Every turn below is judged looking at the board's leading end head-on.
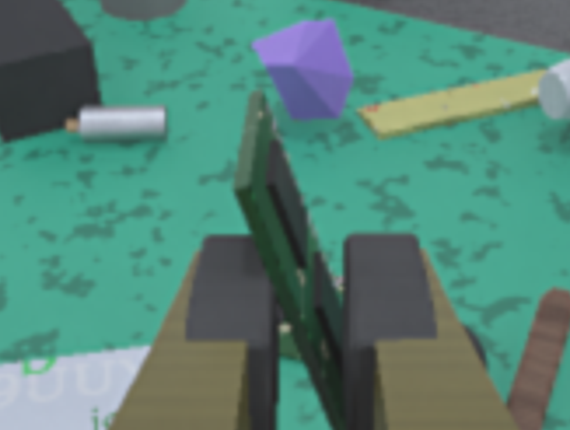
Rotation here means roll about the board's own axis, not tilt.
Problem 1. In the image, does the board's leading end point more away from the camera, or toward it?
Away
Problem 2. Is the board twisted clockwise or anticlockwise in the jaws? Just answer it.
Clockwise
